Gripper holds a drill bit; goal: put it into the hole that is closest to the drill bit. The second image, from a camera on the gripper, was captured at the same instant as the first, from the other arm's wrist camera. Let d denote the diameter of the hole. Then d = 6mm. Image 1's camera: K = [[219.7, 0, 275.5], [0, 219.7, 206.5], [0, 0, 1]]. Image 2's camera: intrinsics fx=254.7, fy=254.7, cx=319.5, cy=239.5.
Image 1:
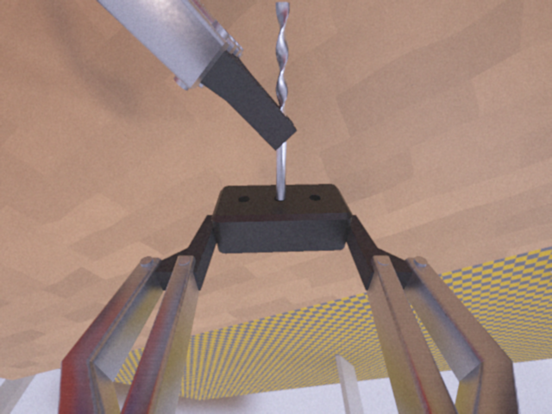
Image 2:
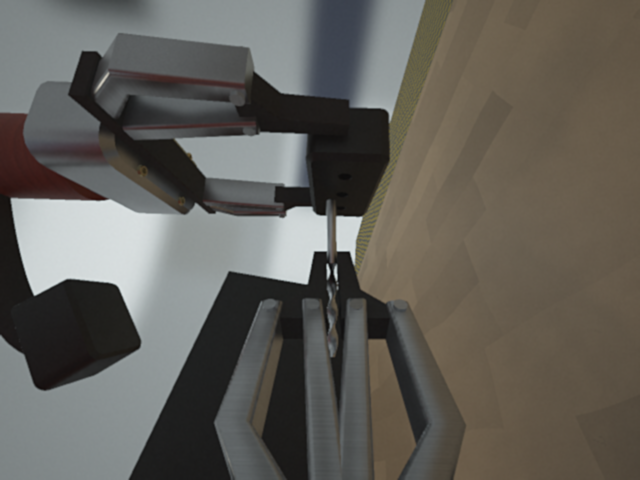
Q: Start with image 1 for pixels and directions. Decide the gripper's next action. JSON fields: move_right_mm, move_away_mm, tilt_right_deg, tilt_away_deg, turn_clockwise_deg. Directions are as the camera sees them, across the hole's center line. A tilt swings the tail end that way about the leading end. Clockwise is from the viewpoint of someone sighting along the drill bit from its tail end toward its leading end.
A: {"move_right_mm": -0.5, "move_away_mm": 5.2, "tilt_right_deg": 0, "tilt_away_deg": -3, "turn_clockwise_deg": 0}
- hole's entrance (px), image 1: (279, 198)
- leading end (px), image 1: (280, 198)
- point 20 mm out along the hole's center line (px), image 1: (280, 162)
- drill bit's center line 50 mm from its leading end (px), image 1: (281, 83)
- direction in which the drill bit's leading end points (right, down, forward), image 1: [0.00, 0.85, 0.53]
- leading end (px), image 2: (331, 200)
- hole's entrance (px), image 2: (342, 194)
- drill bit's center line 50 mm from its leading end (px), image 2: (332, 302)
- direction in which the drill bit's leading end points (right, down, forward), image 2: [0.00, -0.97, 0.25]
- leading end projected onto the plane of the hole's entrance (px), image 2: (331, 194)
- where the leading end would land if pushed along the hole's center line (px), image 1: (280, 203)

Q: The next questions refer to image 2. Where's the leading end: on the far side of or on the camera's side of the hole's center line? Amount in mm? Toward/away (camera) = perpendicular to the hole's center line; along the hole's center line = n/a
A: 0 mm
